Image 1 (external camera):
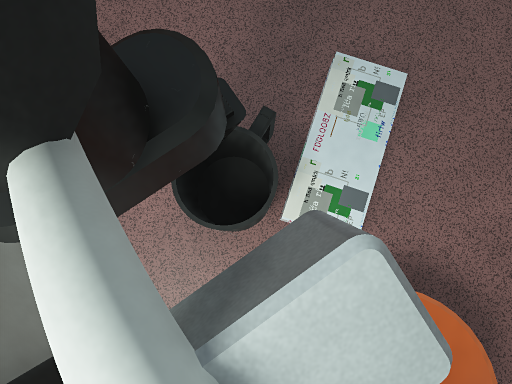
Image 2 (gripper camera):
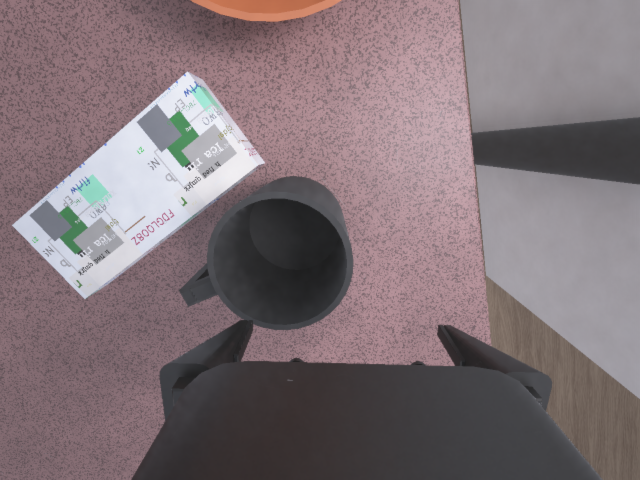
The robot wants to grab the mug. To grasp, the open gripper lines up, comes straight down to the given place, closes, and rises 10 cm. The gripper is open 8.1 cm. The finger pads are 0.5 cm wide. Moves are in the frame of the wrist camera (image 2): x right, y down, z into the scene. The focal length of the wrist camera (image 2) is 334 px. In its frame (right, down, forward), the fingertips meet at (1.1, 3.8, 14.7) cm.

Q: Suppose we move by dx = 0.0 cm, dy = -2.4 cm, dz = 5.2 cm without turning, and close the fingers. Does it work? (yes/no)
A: yes

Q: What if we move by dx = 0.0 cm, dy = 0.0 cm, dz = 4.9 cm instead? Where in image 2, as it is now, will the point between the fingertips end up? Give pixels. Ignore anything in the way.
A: (338, 305)

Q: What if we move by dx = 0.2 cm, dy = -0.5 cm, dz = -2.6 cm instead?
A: (354, 332)
